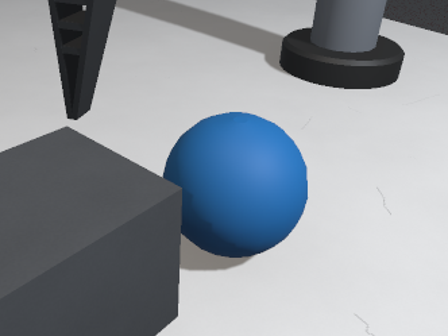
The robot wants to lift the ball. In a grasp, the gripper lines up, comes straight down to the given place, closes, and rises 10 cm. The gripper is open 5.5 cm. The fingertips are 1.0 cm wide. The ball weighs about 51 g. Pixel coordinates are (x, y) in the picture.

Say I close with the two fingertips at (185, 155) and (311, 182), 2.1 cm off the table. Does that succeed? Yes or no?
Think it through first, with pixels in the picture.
Way in: clear.
The fingers overlap it by 2.7 cm from their tips.
They meet a corner or a slope.
That's too steep for friction to hold.
Answer: No
